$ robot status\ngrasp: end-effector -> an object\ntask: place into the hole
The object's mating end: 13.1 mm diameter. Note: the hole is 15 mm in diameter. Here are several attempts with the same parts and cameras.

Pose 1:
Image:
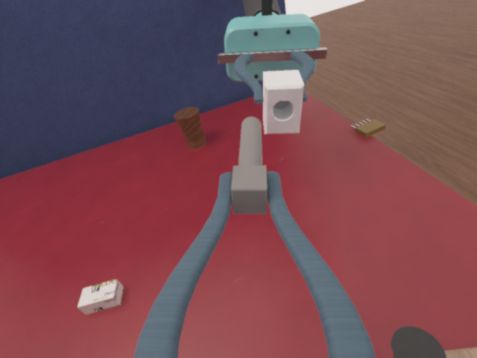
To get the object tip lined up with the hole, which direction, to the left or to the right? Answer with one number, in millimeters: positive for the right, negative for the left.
+23.0

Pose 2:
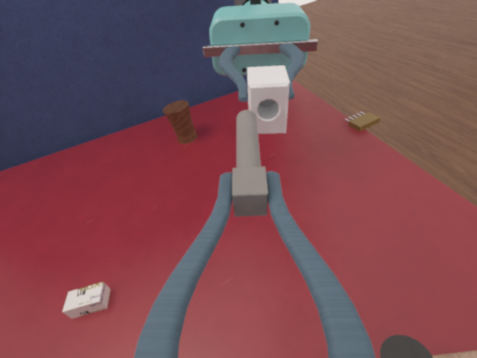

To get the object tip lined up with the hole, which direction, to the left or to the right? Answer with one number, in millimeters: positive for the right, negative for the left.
+14.8

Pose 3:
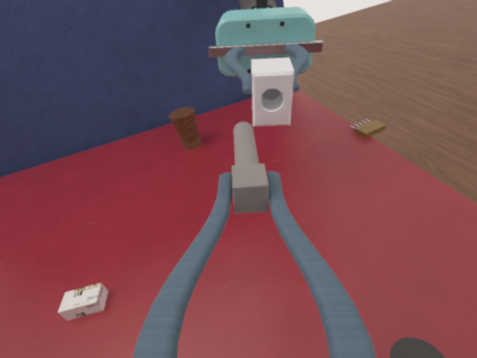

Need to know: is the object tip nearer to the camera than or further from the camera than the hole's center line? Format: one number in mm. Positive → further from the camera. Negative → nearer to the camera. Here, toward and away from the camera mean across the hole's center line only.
+15.4

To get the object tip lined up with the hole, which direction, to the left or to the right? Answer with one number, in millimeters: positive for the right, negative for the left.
+20.2

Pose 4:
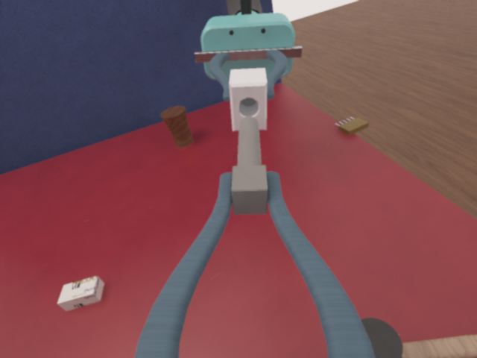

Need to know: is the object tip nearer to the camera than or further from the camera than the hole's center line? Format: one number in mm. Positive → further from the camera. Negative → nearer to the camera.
0.0

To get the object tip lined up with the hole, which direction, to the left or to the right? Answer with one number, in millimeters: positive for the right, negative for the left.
0.0

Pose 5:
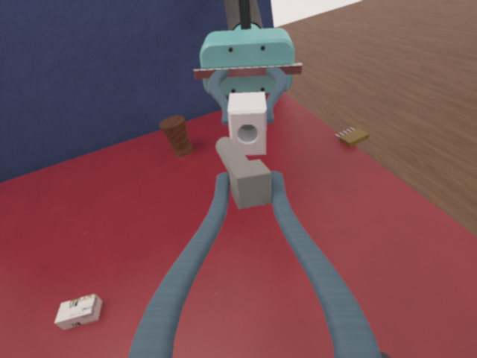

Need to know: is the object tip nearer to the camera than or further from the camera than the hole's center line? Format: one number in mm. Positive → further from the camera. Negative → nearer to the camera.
+2.2

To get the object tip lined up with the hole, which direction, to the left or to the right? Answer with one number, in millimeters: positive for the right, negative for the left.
+15.6

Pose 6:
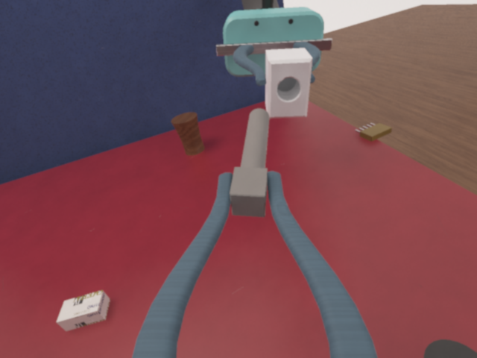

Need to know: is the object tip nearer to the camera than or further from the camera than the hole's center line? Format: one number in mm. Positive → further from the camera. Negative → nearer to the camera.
+9.6

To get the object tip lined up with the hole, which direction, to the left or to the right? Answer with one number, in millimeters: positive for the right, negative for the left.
+22.1

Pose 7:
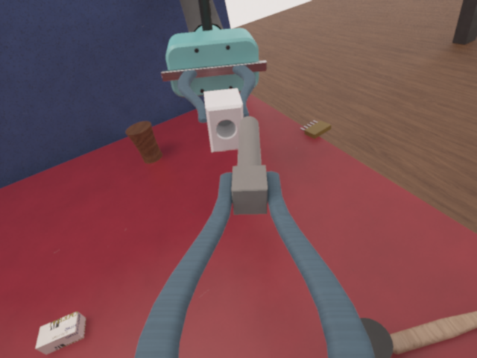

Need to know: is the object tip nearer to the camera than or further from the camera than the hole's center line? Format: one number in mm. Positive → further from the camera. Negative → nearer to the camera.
-10.1

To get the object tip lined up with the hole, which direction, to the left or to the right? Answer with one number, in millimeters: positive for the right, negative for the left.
-16.2

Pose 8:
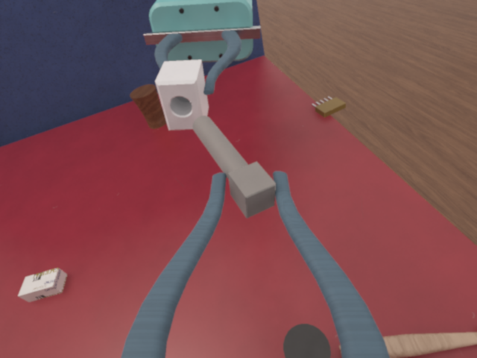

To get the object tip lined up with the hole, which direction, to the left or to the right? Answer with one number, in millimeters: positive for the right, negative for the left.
-16.2
